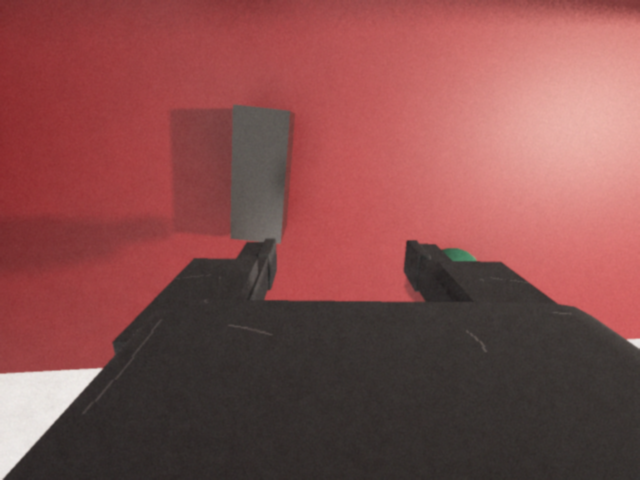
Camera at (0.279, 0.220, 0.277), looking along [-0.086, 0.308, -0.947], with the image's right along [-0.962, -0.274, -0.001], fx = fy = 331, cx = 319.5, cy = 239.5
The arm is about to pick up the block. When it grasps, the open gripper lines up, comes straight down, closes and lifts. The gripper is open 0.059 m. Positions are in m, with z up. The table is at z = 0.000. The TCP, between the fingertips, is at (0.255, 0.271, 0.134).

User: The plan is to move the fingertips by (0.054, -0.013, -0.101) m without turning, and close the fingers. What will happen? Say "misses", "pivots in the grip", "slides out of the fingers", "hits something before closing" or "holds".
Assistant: holds

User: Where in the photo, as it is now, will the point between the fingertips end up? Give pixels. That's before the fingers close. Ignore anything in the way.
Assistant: (266, 168)
